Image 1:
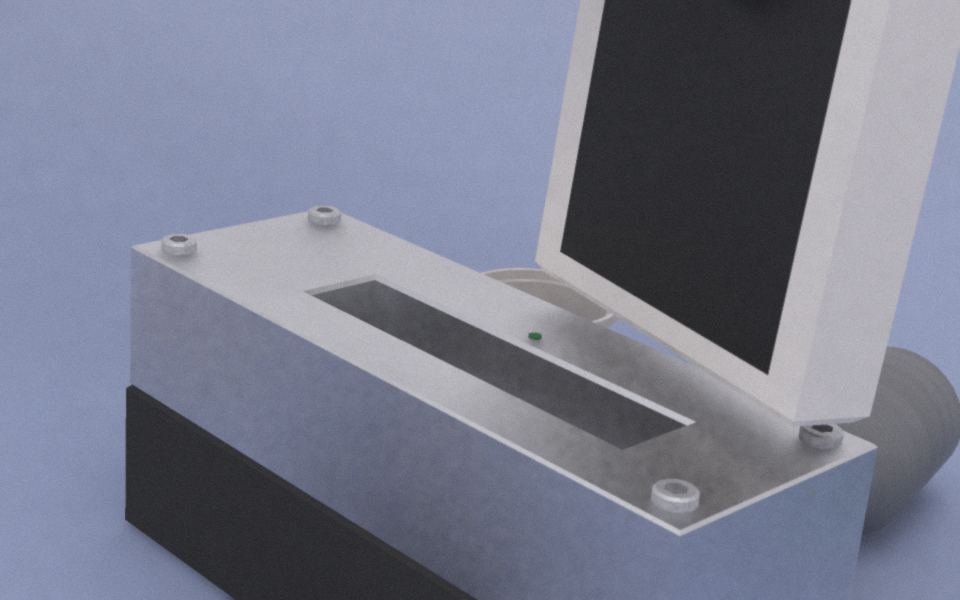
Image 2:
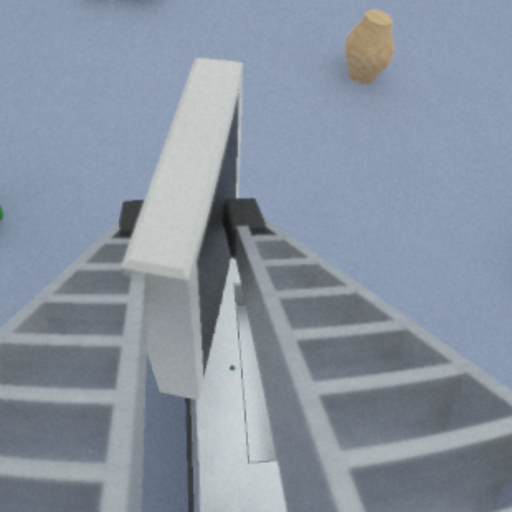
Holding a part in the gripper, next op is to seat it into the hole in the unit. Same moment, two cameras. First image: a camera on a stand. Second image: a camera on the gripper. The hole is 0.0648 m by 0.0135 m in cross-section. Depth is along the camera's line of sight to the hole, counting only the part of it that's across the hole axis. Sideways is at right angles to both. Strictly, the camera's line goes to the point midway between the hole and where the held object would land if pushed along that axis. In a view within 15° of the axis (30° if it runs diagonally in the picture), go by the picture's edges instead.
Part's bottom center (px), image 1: [684, 340]
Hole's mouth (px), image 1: [485, 352]
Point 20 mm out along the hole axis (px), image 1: [497, 220]
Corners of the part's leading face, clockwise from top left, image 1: [545, 272], [598, 272], [852, 422], [793, 426]
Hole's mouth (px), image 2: [262, 366]
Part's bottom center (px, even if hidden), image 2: [201, 310]
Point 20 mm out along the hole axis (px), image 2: [273, 344]
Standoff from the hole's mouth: 4 mm
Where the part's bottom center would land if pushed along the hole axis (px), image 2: [200, 315]
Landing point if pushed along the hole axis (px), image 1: [680, 368]
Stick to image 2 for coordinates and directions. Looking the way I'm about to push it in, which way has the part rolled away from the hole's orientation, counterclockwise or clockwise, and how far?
Clockwise, 15°.
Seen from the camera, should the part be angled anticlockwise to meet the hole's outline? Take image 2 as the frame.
Yes
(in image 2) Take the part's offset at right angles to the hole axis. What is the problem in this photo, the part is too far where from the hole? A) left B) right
A
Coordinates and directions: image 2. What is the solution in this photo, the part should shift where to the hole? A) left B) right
B
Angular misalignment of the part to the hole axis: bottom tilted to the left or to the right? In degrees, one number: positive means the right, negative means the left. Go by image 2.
5
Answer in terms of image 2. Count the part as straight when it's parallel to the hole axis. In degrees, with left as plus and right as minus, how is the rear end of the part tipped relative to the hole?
+5°
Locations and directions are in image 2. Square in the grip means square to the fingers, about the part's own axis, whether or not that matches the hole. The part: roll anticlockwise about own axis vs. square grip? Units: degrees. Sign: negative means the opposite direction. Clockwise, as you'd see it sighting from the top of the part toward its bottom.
-15
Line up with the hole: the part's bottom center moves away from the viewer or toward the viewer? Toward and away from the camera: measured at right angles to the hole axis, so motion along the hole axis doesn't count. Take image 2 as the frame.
Toward
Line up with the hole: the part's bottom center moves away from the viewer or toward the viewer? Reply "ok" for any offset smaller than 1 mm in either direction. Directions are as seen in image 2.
Toward
